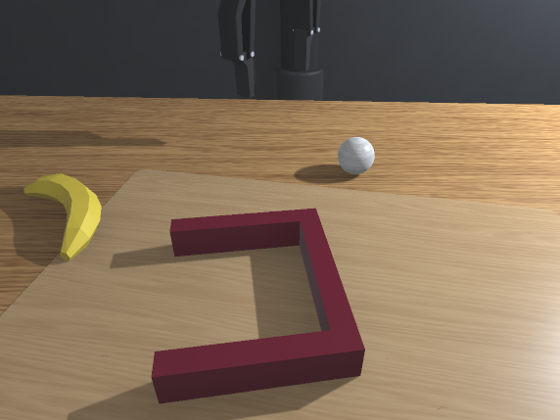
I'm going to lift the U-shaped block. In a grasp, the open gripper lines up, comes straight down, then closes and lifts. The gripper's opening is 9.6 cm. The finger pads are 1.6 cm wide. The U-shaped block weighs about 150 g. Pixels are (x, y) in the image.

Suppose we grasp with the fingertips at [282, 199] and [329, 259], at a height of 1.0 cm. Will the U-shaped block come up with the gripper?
No.
